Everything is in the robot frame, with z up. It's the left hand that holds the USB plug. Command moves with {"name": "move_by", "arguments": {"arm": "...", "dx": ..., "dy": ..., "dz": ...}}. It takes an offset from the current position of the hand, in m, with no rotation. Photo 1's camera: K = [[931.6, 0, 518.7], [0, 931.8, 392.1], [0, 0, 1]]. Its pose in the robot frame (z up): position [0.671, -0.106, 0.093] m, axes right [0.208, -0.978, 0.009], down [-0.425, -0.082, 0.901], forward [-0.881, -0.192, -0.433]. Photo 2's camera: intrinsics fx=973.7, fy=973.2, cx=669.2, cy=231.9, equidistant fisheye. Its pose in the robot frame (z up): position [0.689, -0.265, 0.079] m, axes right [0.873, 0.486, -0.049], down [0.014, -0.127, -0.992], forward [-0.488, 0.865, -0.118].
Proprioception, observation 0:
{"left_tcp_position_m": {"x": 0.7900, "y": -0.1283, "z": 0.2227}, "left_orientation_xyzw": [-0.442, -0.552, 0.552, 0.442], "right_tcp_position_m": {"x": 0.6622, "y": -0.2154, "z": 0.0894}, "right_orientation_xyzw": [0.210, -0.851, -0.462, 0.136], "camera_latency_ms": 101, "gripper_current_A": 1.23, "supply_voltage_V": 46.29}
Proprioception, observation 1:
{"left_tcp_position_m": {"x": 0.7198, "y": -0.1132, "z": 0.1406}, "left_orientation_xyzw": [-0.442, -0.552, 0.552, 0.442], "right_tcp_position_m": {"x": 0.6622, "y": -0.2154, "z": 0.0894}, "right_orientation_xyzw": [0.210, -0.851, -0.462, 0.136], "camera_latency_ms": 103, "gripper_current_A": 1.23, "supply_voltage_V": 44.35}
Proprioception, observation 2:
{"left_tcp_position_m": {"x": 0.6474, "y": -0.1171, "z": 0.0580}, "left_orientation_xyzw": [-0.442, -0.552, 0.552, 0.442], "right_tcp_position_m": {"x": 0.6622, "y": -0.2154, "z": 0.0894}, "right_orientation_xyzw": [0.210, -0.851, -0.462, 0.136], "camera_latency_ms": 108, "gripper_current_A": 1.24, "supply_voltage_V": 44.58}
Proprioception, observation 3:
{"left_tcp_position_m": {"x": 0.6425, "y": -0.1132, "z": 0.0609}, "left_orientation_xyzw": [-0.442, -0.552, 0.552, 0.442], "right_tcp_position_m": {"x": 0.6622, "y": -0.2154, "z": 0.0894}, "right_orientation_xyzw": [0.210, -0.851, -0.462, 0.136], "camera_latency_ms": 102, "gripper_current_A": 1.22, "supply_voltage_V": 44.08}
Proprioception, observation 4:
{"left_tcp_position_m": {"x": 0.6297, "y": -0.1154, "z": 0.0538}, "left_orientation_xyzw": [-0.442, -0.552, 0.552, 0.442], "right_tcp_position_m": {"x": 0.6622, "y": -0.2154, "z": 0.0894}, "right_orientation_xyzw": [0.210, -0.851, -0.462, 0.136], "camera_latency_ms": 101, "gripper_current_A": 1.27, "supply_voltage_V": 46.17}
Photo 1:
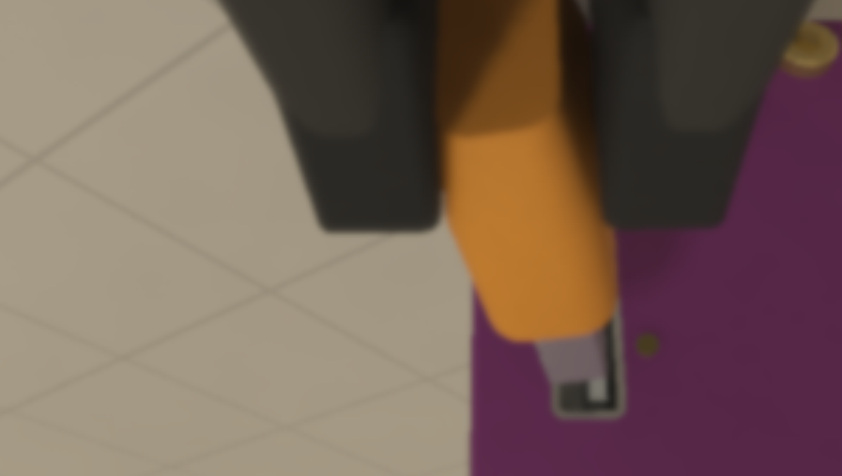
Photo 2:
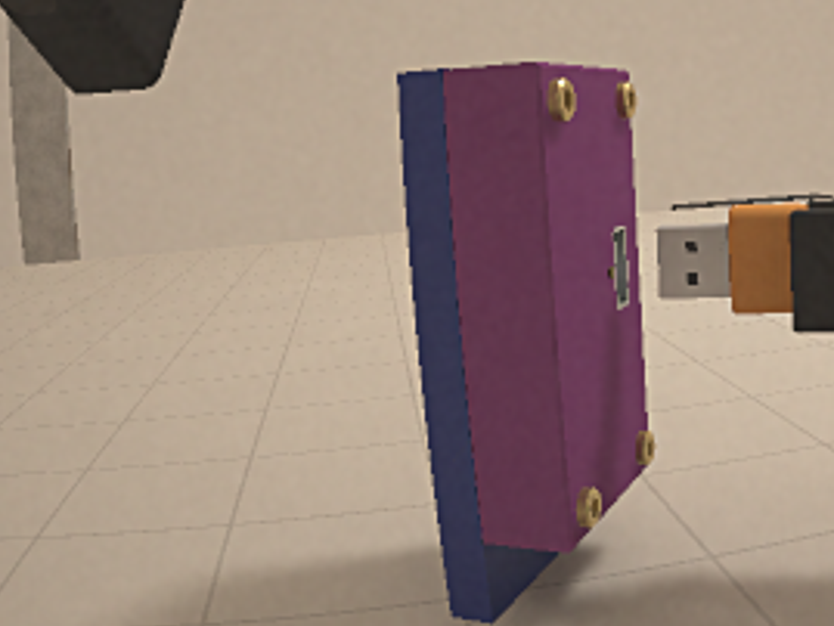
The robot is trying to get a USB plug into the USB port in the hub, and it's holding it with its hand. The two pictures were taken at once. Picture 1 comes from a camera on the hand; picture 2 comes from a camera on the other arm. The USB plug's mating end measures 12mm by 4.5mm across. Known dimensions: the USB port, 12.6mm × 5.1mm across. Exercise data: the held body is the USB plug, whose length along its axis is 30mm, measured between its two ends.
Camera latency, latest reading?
101 ms
